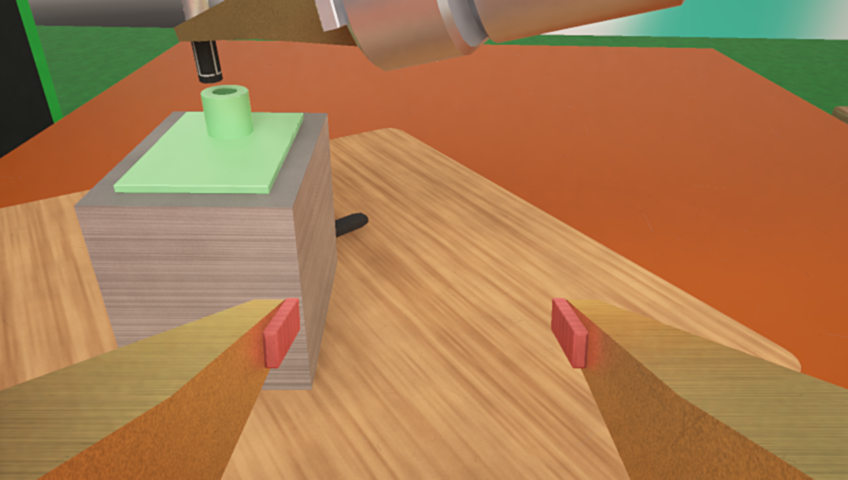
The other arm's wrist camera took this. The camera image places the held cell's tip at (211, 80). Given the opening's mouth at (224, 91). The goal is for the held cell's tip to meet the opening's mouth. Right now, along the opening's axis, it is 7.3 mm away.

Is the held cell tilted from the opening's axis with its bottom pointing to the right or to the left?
Right

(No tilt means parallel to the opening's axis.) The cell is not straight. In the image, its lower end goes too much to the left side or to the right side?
right

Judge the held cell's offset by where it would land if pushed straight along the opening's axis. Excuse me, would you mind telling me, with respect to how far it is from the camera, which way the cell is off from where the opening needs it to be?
Too near the camera

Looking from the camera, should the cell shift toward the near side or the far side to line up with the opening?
Far side

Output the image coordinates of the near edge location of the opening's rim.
(225, 94)

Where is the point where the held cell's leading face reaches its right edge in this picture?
(222, 79)

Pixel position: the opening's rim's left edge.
(212, 92)

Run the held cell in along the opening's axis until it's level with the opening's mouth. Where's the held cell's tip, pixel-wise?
(213, 96)
